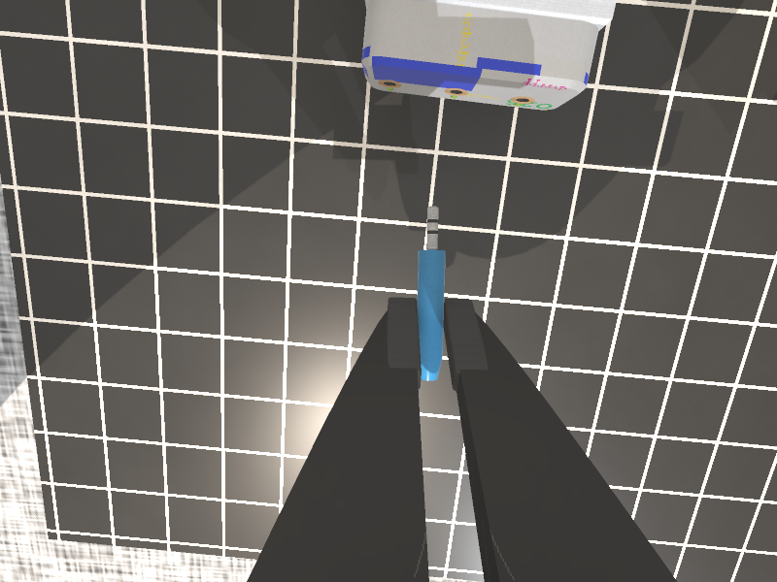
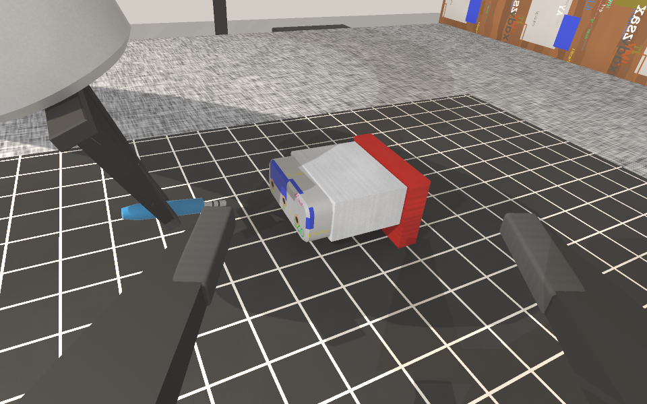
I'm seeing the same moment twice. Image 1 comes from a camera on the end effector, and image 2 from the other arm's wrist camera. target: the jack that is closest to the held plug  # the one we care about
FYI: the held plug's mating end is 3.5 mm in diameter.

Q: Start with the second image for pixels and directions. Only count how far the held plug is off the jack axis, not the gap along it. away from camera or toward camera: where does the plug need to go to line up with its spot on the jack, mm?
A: away from camera, 1.0 mm
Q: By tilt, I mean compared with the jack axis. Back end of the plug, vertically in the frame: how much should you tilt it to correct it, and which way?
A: 5°, down
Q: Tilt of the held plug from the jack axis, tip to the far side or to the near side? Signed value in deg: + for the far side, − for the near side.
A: 11
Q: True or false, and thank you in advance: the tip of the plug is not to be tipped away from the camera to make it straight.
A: True
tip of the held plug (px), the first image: (433,206)
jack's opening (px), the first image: (456,91)
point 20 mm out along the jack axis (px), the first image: (446,158)
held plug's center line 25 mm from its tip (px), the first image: (431,285)
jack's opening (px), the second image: (284,200)
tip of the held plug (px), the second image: (225,202)
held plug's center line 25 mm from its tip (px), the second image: (182,207)
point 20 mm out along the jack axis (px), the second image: (253,207)
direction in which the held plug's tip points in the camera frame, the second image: [0.83, -0.10, 0.55]
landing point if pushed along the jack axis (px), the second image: (282,191)
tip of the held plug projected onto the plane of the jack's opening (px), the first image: (450,85)
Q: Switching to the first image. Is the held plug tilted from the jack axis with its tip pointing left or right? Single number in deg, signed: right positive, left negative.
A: -7
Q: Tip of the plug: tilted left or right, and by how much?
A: Left by 7°
